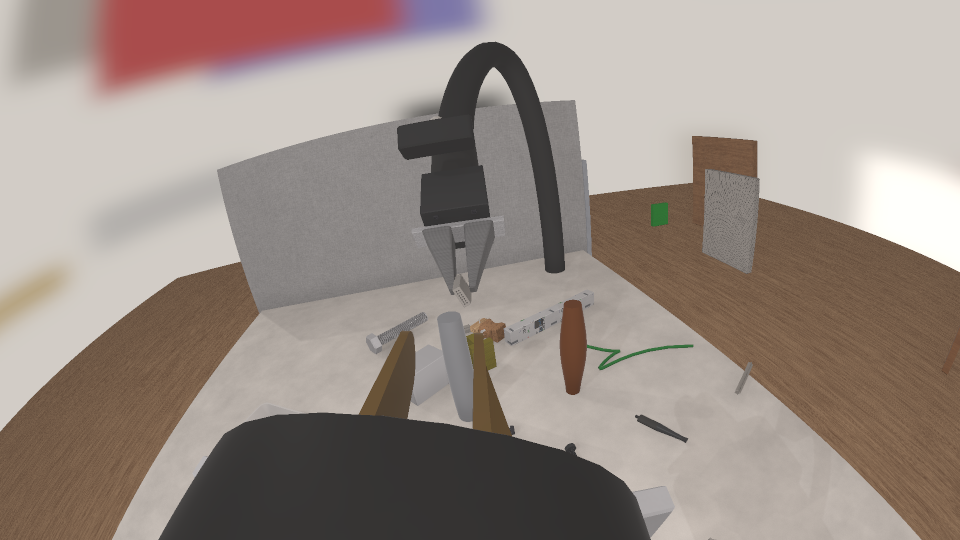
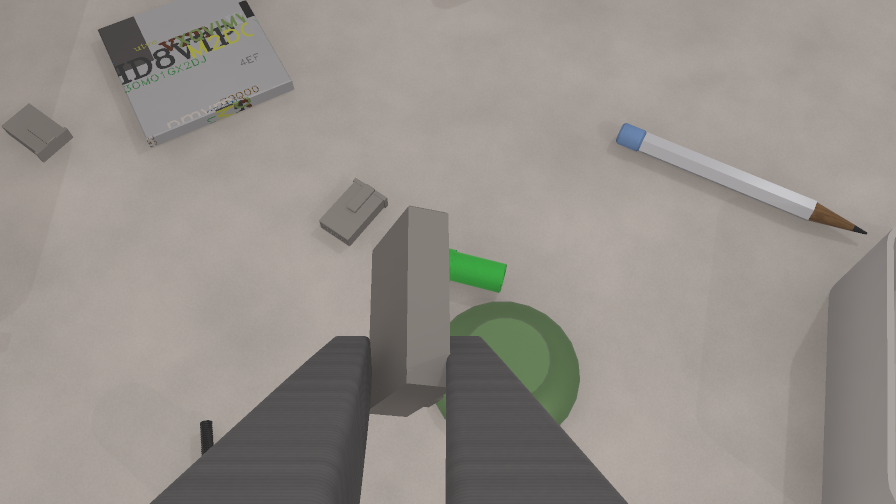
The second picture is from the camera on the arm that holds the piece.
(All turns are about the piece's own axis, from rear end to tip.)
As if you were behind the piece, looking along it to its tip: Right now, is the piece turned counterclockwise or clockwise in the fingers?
clockwise

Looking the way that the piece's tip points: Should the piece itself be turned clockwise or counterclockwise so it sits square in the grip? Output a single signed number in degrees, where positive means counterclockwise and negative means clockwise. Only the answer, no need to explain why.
23

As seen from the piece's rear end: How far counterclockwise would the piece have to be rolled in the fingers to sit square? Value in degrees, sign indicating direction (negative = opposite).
23
